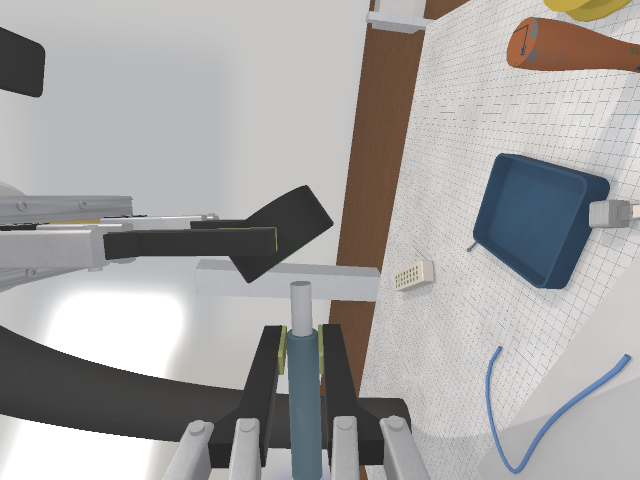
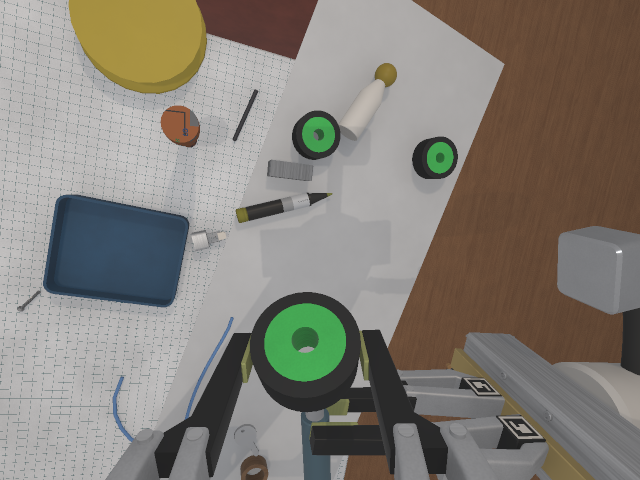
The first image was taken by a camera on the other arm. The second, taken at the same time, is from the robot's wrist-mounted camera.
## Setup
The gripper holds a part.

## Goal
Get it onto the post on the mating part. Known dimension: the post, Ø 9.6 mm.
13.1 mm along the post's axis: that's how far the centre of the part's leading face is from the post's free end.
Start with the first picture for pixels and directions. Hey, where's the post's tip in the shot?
(300, 283)

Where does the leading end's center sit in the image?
(291, 254)

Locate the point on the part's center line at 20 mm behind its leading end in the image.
(267, 218)

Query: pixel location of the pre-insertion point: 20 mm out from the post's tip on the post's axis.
(299, 239)

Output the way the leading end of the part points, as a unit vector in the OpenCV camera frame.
[0.57, 0.82, -0.01]

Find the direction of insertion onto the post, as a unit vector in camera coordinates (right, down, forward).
[0.03, 0.99, 0.12]

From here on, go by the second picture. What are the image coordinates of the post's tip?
(313, 376)

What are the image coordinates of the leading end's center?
(307, 358)

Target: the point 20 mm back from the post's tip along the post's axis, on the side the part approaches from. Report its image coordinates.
(312, 340)

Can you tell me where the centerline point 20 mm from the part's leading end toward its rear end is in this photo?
(305, 340)

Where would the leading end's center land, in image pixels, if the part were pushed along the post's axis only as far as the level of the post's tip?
(308, 381)

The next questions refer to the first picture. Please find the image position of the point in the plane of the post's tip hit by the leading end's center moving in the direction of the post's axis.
(292, 281)

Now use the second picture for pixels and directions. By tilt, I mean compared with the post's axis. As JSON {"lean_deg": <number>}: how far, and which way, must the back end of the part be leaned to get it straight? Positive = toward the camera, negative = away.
{"lean_deg": -33.8}

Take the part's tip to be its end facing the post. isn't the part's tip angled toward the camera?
no

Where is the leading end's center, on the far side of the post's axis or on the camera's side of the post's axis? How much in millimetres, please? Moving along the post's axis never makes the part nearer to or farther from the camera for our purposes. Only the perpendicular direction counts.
camera's side, 4.0 mm

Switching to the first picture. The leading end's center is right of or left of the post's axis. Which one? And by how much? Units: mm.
left, 3.5 mm

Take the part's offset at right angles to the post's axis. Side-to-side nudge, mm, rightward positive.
3.5 mm

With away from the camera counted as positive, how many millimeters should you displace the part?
-3.2 mm

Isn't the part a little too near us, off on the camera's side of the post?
No
